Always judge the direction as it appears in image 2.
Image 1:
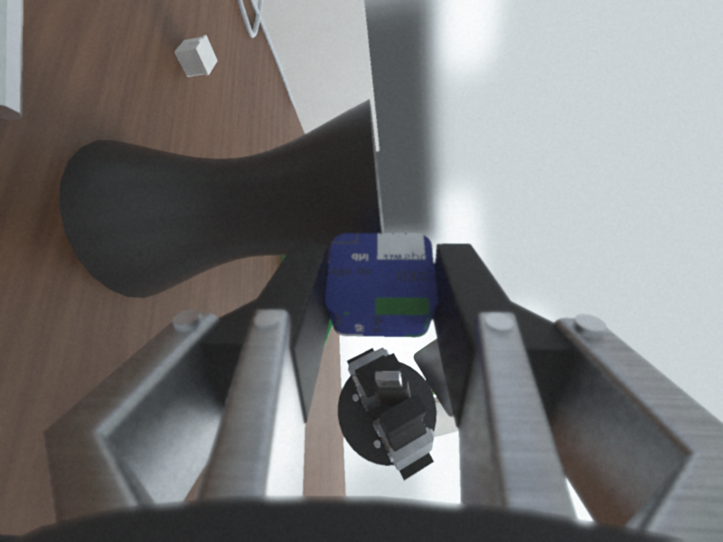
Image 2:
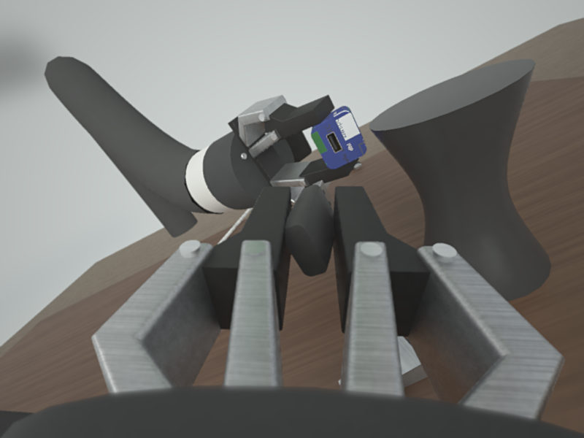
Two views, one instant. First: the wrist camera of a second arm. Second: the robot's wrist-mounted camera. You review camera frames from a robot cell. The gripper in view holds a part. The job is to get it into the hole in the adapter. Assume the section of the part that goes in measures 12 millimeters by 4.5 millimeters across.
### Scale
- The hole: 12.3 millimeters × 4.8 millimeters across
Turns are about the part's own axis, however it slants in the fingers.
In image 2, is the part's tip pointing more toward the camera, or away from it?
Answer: Away

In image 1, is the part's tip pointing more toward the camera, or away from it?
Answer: Toward

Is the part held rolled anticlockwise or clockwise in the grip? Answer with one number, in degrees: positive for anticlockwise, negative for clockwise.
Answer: 28
